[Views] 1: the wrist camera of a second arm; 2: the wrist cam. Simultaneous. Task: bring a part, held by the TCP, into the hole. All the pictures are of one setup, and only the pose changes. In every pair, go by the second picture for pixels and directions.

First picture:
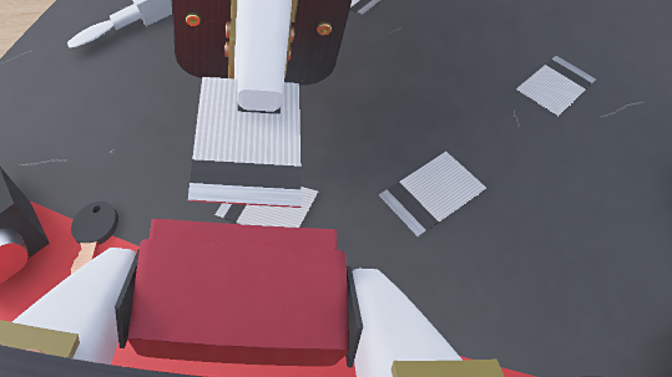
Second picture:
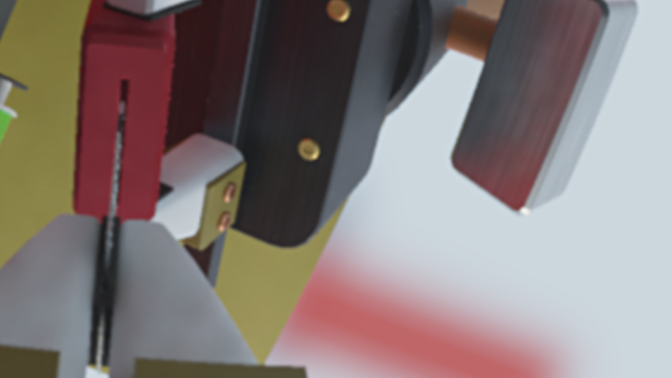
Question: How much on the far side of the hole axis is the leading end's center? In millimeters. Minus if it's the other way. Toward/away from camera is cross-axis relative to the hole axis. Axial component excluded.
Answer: 0.0

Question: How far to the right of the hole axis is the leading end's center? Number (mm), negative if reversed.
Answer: 0.0

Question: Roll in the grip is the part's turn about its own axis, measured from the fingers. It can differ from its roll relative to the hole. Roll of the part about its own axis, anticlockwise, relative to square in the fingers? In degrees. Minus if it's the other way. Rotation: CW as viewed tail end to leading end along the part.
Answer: 0

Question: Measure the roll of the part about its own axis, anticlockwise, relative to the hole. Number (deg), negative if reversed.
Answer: 0

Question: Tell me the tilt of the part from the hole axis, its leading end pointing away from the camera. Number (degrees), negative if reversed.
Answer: 0

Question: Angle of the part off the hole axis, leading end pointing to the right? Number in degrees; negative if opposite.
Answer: 0
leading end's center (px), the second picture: (116, 167)
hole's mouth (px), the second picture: (119, 143)

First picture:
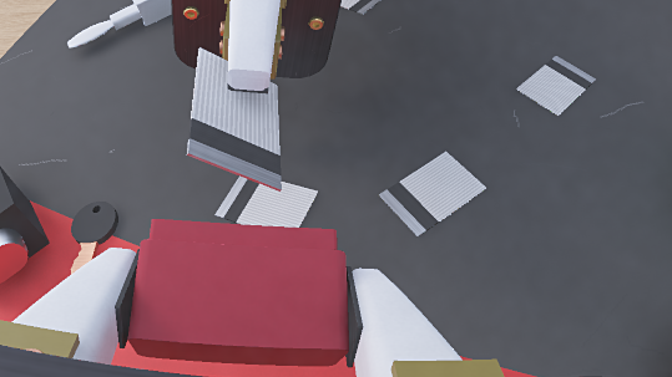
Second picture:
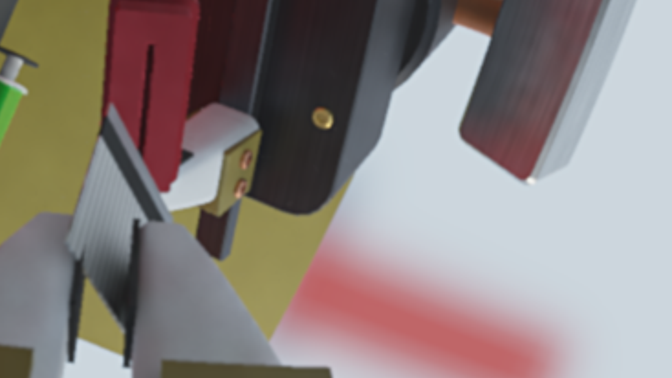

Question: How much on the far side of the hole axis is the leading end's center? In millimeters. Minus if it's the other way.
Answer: 2.2

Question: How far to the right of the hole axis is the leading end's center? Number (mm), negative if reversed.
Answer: -0.1

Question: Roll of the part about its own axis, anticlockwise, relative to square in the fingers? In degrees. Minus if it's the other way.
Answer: 30

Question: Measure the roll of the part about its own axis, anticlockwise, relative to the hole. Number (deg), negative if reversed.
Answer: 30

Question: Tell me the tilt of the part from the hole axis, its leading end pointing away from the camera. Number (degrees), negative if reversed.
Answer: -1

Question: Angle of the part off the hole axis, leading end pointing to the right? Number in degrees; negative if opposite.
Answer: 5
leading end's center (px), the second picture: (141, 163)
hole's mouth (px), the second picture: (144, 107)

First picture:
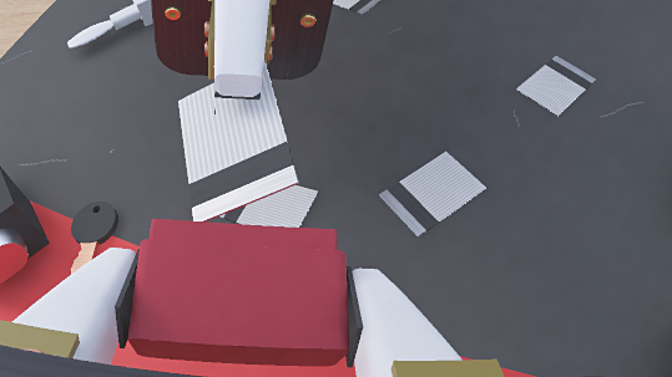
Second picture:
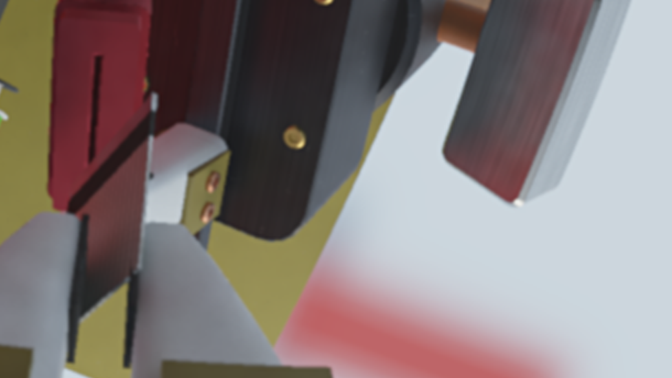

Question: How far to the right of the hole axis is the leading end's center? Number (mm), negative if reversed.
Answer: 3.5

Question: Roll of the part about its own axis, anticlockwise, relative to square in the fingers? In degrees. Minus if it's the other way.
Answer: -30

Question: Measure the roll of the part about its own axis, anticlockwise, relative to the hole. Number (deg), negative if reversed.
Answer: -30

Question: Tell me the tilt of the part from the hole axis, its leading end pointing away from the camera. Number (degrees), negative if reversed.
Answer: -12

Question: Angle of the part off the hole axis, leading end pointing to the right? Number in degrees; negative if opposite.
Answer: 1
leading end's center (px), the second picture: (112, 141)
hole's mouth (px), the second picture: (93, 123)

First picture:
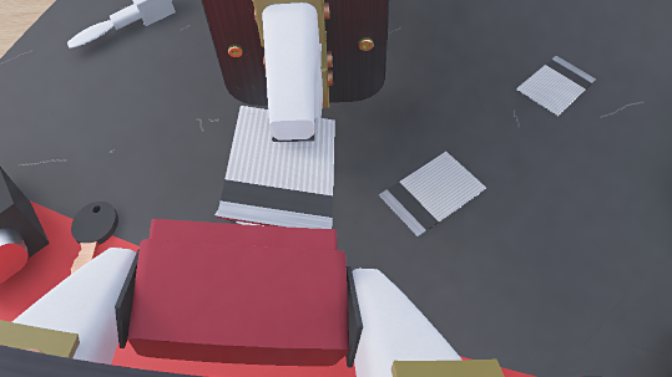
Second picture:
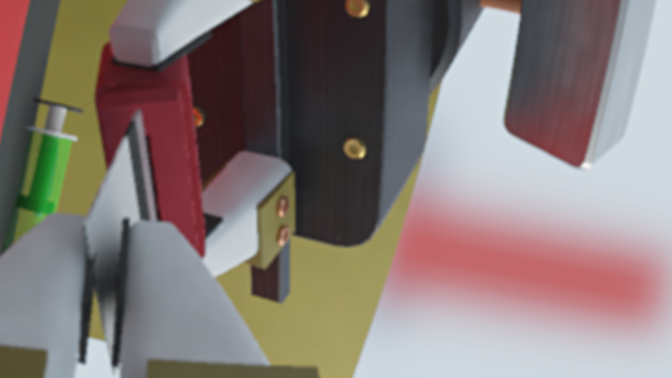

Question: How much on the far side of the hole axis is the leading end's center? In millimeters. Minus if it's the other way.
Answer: -6.2

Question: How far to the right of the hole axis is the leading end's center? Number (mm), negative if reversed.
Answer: -1.0

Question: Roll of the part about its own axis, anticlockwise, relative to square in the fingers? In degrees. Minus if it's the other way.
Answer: 13

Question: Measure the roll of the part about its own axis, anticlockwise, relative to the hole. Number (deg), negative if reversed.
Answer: 1

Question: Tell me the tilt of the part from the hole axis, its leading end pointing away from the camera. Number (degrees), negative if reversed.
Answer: 5

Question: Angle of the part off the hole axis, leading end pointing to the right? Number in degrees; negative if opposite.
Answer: 9
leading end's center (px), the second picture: (148, 177)
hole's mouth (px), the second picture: (153, 197)

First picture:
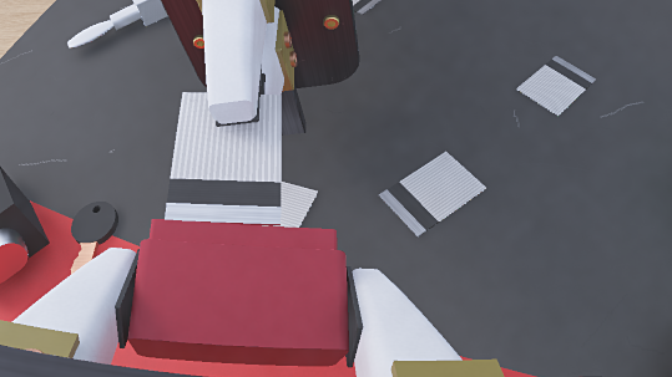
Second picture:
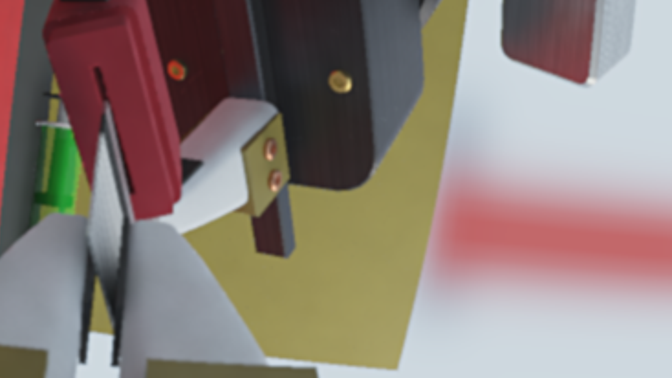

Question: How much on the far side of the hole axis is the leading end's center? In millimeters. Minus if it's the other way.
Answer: 4.1

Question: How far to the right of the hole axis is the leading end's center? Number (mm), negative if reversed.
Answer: 1.4

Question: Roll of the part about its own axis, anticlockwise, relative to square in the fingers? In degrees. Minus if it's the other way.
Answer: 15

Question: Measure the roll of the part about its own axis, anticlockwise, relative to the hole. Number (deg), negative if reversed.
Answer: -3

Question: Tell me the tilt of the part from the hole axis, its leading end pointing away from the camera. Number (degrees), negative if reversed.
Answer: 0

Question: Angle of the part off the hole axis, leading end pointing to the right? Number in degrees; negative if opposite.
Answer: 0
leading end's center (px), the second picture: (119, 165)
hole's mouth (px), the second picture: (113, 133)
